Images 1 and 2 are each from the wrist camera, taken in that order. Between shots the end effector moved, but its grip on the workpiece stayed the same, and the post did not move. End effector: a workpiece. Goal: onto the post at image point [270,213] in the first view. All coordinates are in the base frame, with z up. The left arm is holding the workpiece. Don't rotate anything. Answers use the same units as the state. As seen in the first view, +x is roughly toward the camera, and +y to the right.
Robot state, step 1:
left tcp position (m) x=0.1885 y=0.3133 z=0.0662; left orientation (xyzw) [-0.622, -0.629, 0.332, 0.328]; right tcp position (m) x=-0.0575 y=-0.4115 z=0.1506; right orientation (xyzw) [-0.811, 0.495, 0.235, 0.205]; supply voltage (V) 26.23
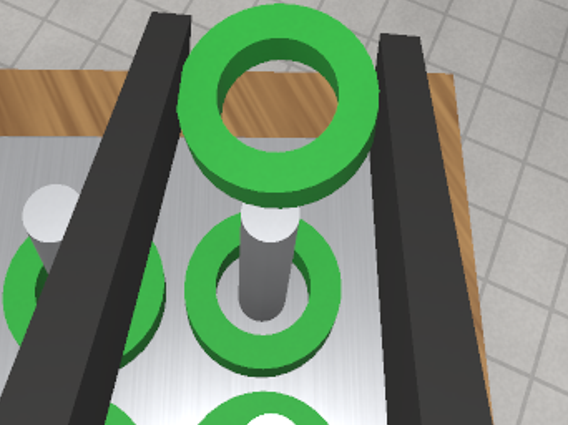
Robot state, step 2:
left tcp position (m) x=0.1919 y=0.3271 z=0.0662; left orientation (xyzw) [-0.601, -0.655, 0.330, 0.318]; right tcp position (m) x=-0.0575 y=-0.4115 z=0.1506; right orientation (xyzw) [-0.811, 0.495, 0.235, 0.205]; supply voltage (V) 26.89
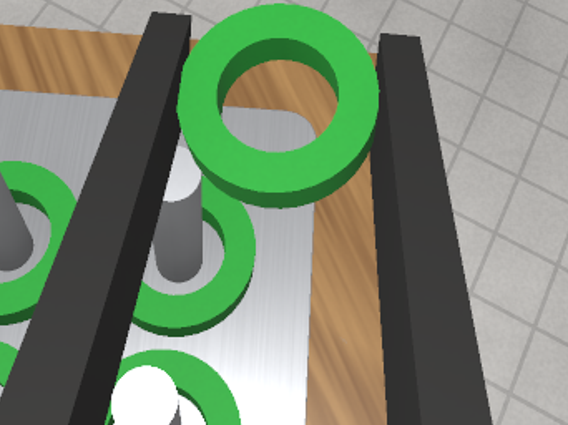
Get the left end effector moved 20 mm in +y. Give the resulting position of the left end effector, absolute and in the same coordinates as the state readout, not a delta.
x=0.1919 y=0.3471 z=0.0662

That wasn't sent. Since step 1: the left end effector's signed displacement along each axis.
x=0.0034 y=0.0138 z=0.0000

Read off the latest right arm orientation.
[-0.811, 0.495, 0.235, 0.205]

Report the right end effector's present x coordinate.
-0.0575 m
